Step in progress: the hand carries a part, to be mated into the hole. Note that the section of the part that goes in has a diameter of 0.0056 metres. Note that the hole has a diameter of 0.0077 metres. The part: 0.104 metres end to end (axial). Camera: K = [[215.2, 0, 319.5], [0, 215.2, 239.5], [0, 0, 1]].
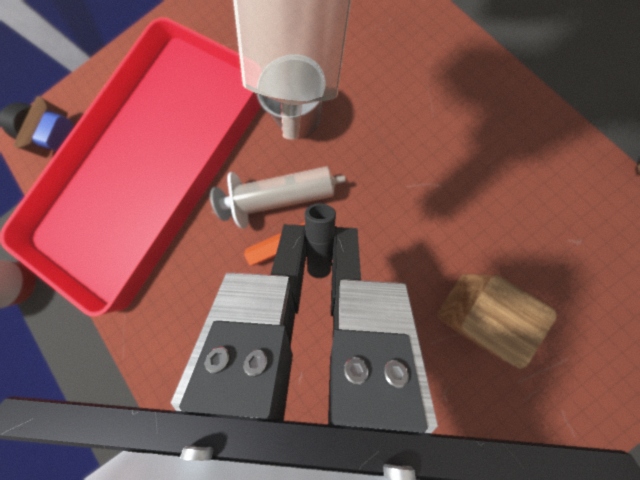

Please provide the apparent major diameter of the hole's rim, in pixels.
23 px
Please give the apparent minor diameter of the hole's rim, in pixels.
14 px
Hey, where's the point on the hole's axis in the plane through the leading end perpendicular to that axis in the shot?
(321, 146)
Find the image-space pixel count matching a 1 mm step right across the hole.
3.0
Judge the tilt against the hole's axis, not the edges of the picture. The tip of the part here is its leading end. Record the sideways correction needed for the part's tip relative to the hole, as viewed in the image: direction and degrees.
Right, 6°
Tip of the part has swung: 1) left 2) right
1
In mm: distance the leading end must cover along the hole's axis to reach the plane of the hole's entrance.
21.5 mm
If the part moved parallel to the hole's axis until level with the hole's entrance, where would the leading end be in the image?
(295, 199)
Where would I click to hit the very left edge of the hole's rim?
(308, 212)
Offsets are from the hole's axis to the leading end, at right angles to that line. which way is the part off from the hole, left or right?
left
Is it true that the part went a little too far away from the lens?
Yes
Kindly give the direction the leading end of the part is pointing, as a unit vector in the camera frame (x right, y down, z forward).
[-0.11, 0.70, 0.70]
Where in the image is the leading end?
(290, 136)
